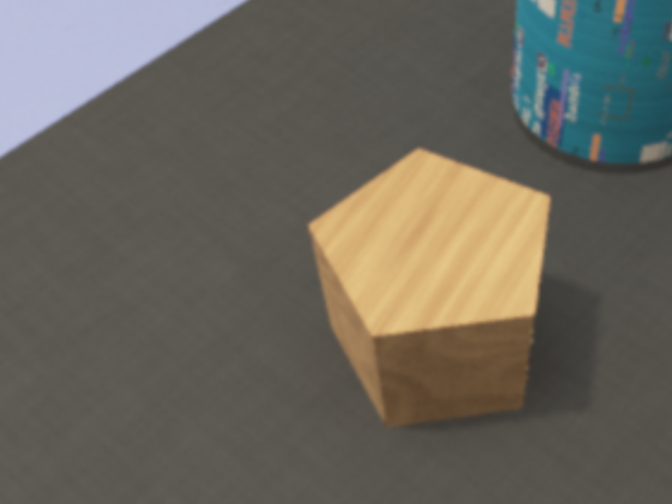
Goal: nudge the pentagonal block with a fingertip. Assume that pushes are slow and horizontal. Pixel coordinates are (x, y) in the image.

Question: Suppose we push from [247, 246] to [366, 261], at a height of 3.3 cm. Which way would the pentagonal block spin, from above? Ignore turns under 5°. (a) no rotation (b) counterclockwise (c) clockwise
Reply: a
